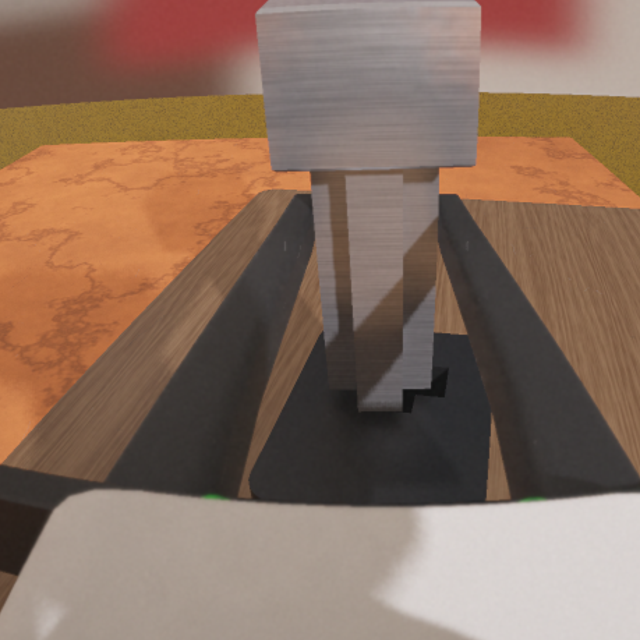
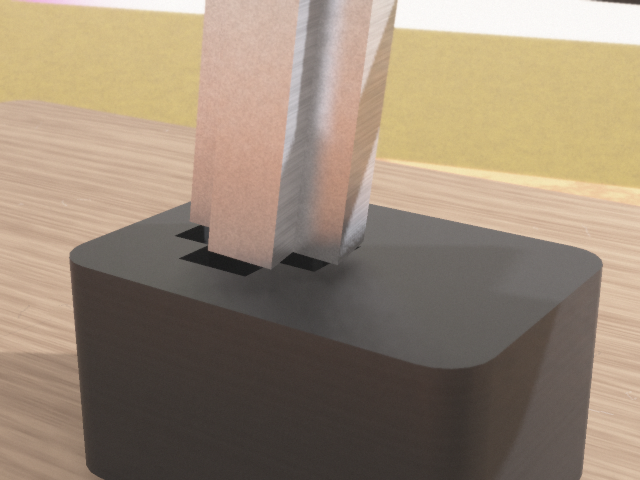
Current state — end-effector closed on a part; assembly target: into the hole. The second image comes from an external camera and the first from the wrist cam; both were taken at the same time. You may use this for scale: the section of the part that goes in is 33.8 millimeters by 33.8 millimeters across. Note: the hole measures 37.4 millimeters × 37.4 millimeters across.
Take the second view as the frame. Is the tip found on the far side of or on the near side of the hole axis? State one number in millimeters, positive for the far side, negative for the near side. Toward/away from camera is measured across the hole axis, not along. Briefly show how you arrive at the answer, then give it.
The second view: tip at (276, 231), hole at (266, 241)
The first view: tip at (380, 375), hole at (394, 377)
Let g be the gap along the axis, d the offset away from the second view's camera, and s the offset to the right in the second view
s ≈ 2.3 mm
In the second view it looks 2.0 mm out along the axis: 0.94 g + 0.35 d = 2.0
In the first view it looks -4.8 mm across the axis (right is positive): 0.88 d + 0.48 s = -4.8
Solving: g = 4.6 mm, d = -6.7 mm
=> -6.7
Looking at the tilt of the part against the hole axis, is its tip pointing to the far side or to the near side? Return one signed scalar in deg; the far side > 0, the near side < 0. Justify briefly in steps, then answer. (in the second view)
If it were straight, the part would be seen about 70° from end-on
It's seen about 66° from end-on
Its tail end leans 70 - 66 = 4° to the near side, so its tip points to the far side
=> 4
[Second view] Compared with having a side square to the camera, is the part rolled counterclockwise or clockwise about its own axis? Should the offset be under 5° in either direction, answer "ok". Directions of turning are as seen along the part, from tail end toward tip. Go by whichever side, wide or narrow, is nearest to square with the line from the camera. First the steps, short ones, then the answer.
Across its tip, its midline runs from (206, 211) to (350, 252)
Square to the camera, that would run from (196, 222) to (356, 240)
So it's rolled about 24° clockwise
=> Clockwise
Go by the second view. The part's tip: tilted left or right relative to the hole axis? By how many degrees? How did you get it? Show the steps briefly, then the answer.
Tip at (276, 231)
30 mm back along its center line: (291, 93)
If it were straight, that would be at (275, 90)
The difference has a component of 16.1 px right
At about 5.03 px/mm, that's 16.1 / 5.03 = 3.2 mm
Its tail end leans asin(3.2 / 30) = 6° that way, so its tip points left
=> Left, 6°
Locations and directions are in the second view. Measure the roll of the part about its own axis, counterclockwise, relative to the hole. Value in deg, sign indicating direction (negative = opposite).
11
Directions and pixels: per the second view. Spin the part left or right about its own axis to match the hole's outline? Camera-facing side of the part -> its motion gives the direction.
Left
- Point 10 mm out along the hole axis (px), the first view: (394, 354)
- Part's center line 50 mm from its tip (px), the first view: (377, 253)
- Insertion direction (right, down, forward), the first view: [0.02, 0.93, 0.36]
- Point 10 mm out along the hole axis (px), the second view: (265, 197)
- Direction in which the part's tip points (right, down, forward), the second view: [-0.11, 0.90, 0.41]
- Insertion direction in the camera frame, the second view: [0.00, 0.94, 0.34]
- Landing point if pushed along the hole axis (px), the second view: (277, 252)
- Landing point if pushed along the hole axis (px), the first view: (379, 385)
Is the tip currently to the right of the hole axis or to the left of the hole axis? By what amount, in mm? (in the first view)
Left, 4.9 mm
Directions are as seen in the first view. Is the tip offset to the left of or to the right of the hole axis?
Left
